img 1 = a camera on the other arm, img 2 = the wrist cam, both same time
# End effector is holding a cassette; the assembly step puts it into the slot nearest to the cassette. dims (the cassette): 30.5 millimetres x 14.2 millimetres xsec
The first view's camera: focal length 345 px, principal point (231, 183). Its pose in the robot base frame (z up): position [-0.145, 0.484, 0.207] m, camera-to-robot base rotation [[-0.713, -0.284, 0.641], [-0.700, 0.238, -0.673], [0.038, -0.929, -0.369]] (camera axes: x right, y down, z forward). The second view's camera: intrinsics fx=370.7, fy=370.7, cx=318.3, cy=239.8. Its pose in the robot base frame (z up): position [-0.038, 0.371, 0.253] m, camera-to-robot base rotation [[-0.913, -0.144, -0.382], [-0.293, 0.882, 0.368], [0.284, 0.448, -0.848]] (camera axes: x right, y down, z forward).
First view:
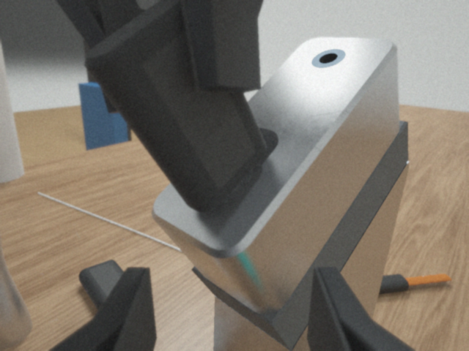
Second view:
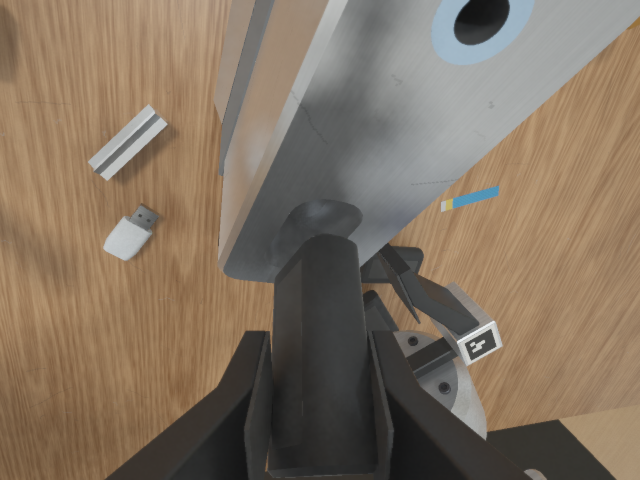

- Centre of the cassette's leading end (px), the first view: (228, 176)
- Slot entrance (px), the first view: (236, 163)
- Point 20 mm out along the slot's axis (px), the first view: (211, 115)
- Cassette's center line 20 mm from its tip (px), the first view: (199, 125)
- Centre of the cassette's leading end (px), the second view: (313, 261)
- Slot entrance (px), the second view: (310, 239)
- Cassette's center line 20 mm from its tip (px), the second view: (315, 334)
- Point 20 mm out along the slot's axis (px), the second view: (315, 315)
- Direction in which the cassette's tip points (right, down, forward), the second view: [-0.03, -0.84, 0.54]
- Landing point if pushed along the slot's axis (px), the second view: (312, 253)
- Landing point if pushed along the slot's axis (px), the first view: (231, 181)
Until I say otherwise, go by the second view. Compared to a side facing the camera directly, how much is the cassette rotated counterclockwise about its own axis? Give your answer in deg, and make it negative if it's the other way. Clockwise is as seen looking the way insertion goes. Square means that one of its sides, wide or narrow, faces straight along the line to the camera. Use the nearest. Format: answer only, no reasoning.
-26.2
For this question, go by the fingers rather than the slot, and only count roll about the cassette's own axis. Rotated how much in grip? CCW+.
-26.1°
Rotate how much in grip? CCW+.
+26.1°
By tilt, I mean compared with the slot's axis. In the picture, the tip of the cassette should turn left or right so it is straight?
left
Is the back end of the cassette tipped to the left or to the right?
left
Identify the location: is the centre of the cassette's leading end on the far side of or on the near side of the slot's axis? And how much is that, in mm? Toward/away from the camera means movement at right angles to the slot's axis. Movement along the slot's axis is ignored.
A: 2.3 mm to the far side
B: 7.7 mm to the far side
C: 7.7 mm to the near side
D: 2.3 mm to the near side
B
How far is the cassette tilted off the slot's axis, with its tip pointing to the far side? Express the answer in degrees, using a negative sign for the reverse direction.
2.3
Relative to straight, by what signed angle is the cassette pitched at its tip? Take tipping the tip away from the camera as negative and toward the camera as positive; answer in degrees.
-2.3°
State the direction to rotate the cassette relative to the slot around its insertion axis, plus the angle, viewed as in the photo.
counterclockwise, 2.5°
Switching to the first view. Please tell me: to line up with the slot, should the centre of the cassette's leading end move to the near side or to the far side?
Far side
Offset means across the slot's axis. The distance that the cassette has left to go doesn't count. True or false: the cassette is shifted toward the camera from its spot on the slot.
True
